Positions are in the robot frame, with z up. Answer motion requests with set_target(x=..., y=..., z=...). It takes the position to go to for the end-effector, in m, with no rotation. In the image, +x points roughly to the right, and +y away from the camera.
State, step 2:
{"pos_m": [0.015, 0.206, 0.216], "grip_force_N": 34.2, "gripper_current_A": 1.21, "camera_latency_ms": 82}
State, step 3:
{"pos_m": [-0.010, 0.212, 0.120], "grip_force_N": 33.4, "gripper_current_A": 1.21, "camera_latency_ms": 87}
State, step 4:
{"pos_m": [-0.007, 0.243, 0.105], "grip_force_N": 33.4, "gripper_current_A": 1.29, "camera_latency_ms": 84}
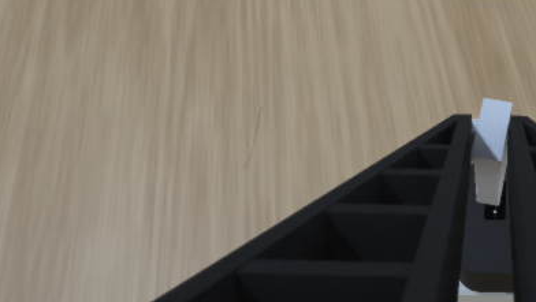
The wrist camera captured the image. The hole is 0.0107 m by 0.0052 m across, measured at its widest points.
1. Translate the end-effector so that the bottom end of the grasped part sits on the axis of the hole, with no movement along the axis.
set_target(x=-0.006, y=0.247, z=0.105)
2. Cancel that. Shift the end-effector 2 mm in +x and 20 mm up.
set_target(x=-0.005, y=0.243, z=0.125)
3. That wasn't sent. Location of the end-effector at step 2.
[0.015, 0.206, 0.216]
